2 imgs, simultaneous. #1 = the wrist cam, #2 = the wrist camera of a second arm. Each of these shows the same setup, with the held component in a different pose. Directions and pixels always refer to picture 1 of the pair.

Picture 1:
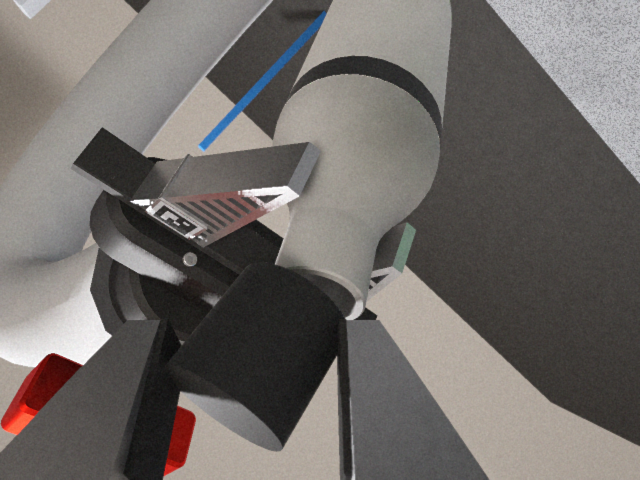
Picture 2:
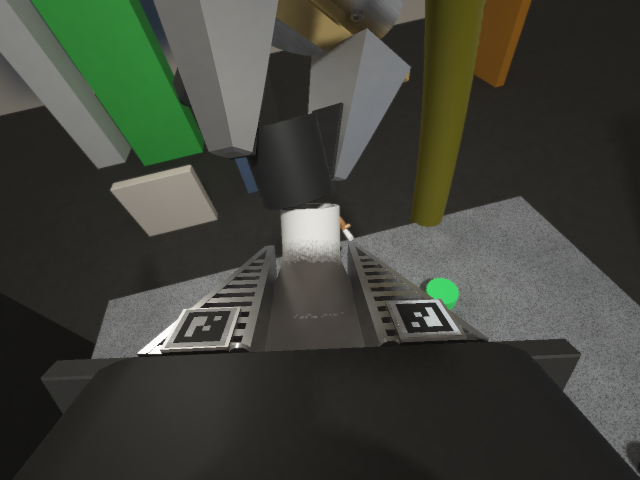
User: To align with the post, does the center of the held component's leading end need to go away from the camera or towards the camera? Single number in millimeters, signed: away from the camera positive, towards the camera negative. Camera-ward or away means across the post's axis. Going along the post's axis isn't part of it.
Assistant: 1.5
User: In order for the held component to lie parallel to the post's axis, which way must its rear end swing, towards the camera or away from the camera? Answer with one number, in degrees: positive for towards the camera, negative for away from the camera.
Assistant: 3
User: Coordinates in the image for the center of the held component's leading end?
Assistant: [294, 305]
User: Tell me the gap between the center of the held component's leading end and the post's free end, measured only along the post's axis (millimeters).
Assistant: 4.2 mm

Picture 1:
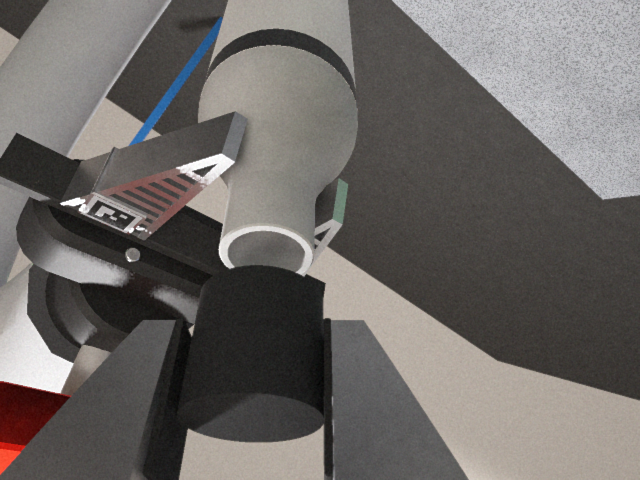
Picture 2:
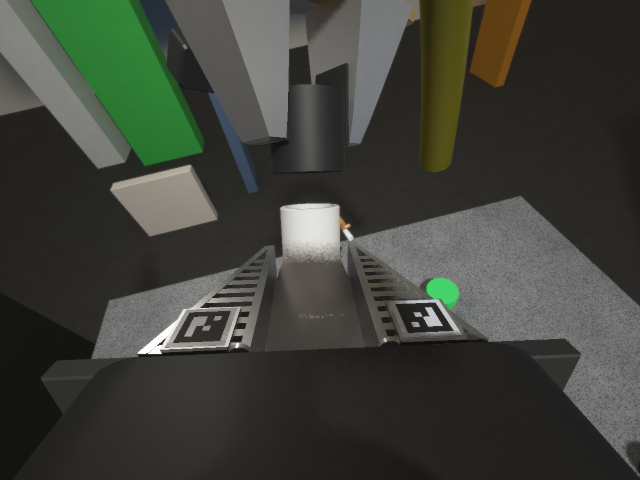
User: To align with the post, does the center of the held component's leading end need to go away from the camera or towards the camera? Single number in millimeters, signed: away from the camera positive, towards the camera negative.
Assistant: 0.0
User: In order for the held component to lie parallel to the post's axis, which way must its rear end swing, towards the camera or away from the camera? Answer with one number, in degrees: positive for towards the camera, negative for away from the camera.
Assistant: 0
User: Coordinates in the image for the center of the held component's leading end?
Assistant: [262, 300]
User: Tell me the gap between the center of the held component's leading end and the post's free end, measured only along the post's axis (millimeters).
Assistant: 13.1 mm

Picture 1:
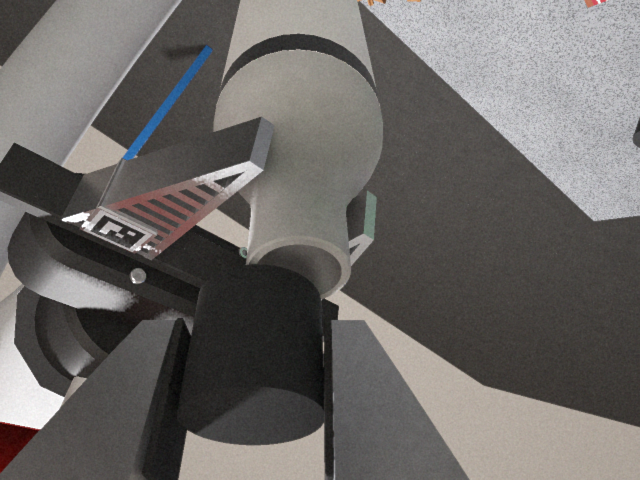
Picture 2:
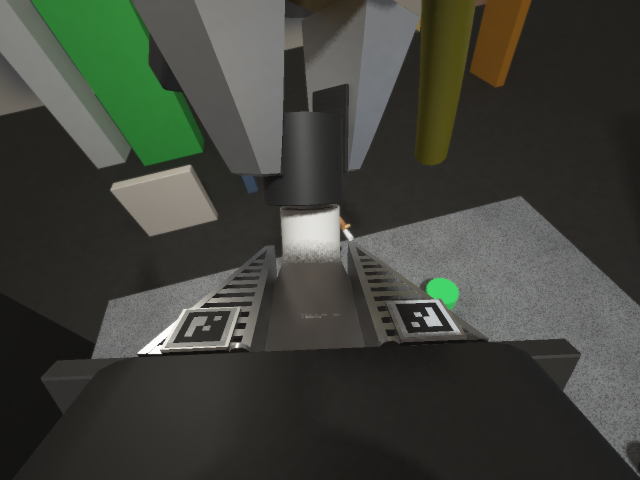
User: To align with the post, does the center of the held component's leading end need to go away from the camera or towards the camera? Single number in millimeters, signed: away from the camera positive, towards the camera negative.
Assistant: -7.9
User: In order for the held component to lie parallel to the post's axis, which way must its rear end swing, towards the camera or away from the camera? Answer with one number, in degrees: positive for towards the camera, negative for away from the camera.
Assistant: 0
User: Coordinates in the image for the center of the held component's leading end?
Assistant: [260, 302]
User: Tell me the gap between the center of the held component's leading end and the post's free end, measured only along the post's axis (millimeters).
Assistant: 2.6 mm

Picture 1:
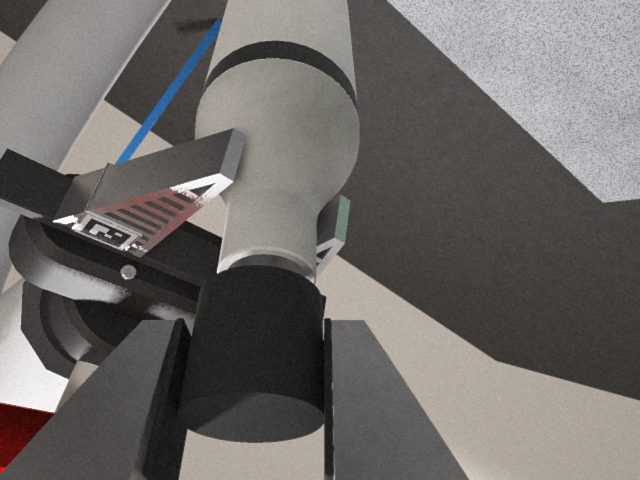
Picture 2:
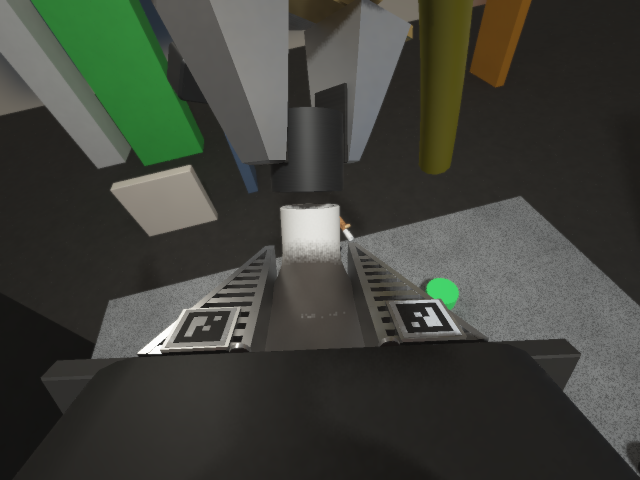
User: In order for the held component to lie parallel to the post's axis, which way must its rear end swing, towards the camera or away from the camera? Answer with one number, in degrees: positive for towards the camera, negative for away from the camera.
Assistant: 0
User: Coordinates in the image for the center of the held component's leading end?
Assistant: [261, 300]
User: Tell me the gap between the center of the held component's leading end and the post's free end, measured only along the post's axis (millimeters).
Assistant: 6.1 mm

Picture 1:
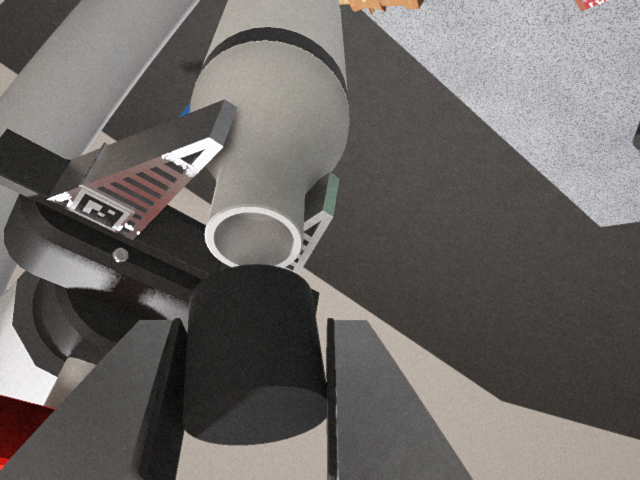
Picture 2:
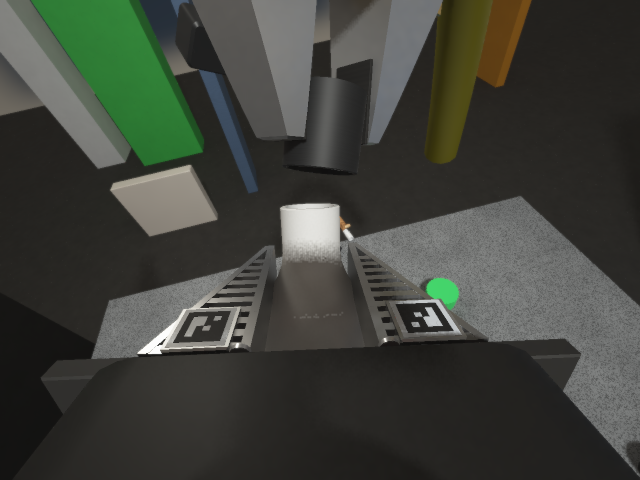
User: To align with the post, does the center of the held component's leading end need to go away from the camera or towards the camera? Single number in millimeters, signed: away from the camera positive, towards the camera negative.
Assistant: -6.0
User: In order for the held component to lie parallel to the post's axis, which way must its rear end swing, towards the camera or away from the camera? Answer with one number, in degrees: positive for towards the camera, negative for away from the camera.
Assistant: 1
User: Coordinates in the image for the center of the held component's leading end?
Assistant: [252, 301]
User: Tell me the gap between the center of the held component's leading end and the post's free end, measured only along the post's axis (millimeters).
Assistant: 13.5 mm

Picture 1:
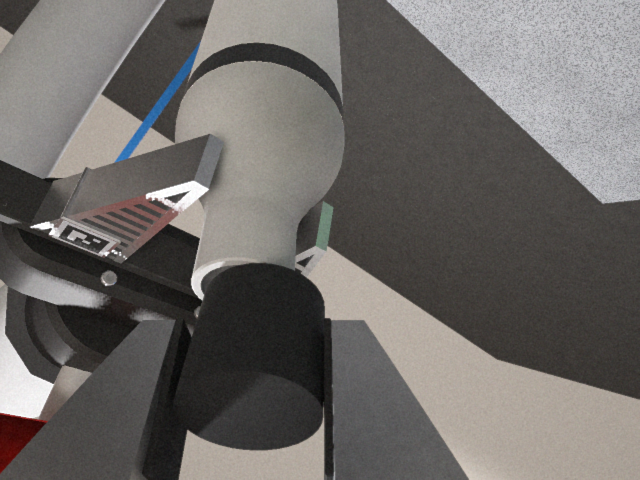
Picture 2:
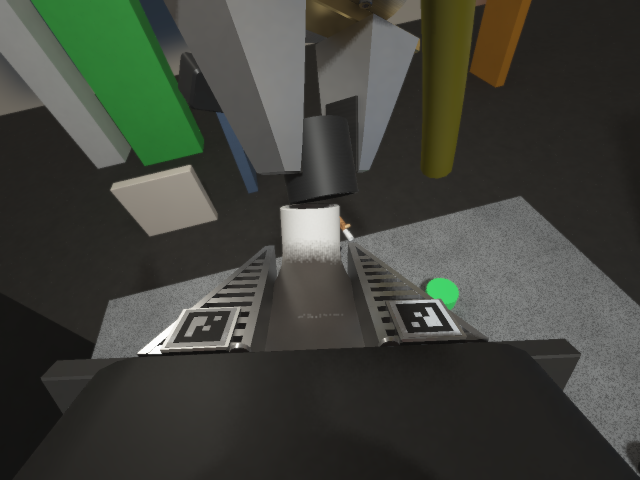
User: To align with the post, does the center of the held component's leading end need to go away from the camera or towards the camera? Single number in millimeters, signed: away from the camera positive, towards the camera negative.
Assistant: -2.0
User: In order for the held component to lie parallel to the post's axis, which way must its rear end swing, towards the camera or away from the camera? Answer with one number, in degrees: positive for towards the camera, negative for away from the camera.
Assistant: -11
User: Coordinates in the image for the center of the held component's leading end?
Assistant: [264, 306]
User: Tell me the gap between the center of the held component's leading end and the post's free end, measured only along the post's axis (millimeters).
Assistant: 2.8 mm
